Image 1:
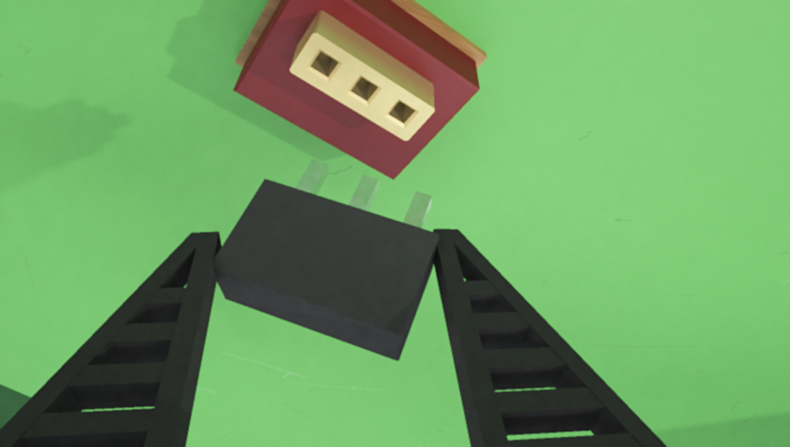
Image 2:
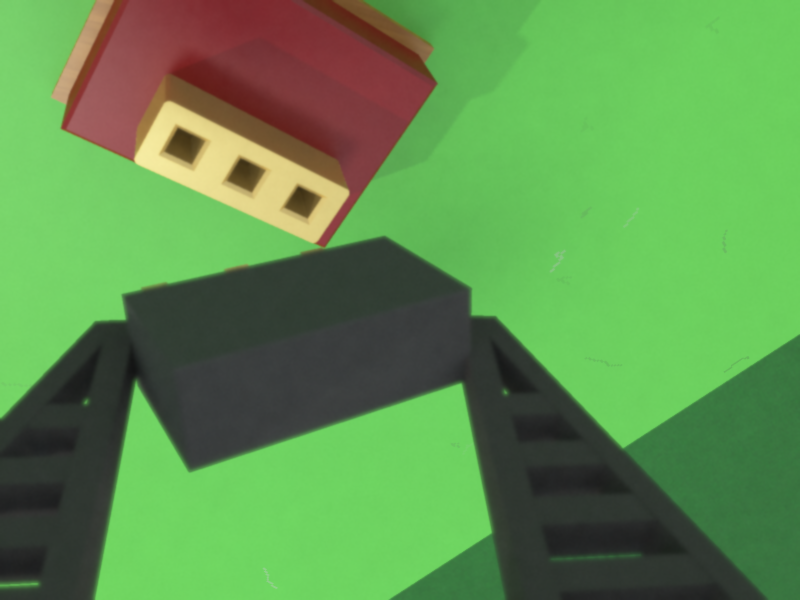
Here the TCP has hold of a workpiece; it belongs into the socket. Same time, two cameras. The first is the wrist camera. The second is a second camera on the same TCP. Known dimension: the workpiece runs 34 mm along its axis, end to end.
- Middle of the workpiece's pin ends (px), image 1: (371, 182)
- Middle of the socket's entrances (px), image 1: (364, 90)
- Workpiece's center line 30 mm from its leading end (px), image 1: (313, 299)
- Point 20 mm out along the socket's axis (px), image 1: (358, 136)
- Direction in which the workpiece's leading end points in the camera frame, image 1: [0.34, -0.77, 0.53]
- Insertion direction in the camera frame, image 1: [0.03, -0.70, 0.71]
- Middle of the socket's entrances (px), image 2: (246, 177)
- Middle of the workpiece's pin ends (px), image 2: (236, 277)
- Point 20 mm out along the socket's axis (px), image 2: (255, 235)
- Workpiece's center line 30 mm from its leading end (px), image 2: (326, 363)
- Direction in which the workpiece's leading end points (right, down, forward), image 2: [-0.51, -0.36, 0.78]
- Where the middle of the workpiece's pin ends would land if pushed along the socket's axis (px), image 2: (224, 170)
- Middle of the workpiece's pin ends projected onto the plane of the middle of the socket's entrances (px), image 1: (378, 96)
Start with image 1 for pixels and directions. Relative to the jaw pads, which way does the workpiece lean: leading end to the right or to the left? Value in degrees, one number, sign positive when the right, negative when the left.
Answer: 24
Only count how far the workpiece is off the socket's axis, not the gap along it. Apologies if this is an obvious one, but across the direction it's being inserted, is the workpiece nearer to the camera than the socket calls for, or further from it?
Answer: further
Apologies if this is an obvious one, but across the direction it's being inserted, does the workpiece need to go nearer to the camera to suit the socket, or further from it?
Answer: nearer
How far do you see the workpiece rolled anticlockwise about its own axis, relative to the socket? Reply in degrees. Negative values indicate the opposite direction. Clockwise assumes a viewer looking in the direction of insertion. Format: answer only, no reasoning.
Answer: 31
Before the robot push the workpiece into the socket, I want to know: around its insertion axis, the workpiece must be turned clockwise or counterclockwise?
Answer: Clockwise
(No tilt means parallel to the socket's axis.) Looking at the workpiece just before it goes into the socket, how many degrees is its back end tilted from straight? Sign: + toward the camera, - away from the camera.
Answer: -13°
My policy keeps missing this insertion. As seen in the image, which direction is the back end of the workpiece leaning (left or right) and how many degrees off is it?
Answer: Left, 17 degrees
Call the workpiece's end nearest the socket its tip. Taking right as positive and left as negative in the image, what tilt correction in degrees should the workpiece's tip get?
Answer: -17°
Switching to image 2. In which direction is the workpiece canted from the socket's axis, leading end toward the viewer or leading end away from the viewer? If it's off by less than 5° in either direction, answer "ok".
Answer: Away
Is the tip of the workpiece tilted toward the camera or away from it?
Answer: away
